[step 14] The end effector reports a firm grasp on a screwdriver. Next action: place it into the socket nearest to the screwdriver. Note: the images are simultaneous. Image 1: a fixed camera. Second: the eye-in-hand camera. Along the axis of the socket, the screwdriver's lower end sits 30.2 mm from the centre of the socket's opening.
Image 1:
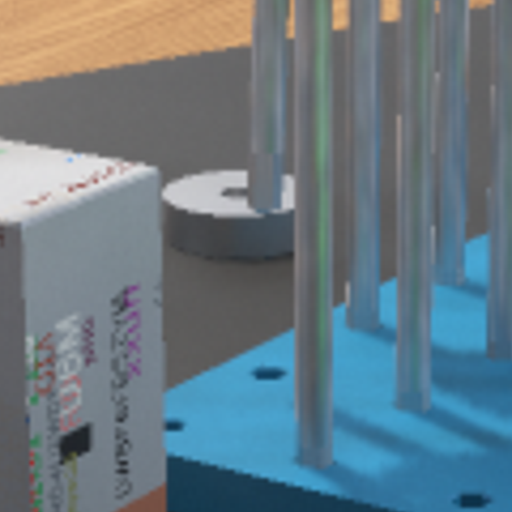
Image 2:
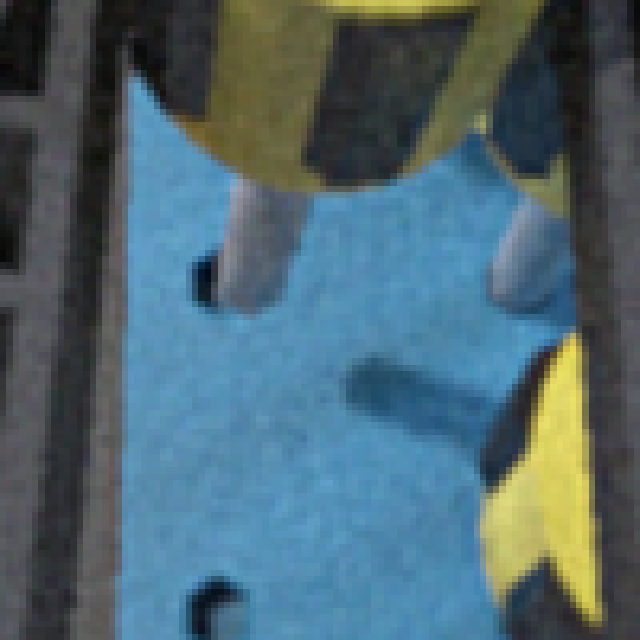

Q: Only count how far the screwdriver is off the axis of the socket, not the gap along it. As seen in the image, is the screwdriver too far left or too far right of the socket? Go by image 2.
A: Too far right
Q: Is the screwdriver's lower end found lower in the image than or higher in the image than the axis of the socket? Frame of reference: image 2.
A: Lower
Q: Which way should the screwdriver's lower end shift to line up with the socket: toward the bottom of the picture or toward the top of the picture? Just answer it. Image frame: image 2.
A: Up
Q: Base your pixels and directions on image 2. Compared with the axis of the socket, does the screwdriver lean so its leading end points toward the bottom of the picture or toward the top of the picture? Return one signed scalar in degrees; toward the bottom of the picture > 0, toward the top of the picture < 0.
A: 0
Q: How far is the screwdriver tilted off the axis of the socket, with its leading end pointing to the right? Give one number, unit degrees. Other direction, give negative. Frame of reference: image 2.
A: -3
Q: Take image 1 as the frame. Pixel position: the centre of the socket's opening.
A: (269, 372)
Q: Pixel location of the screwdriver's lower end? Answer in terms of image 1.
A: (264, 208)
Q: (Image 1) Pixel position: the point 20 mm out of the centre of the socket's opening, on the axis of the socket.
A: (268, 257)
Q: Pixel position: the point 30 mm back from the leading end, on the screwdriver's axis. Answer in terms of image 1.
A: (270, 26)
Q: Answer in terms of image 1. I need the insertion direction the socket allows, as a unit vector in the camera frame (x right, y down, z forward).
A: [0.01, 0.93, 0.36]
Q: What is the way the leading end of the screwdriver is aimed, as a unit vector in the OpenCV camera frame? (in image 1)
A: [-0.03, 0.92, 0.38]
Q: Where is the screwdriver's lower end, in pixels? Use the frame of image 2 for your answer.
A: (251, 284)
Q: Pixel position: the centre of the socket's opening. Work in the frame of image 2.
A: (221, 282)
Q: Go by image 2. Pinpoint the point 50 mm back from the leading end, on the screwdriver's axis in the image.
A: (285, 150)
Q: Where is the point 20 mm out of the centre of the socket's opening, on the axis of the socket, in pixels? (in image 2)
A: (219, 242)
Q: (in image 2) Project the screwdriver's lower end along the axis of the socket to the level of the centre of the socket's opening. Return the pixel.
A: (251, 340)
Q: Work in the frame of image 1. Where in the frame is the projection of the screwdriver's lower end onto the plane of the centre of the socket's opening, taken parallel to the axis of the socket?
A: (265, 384)
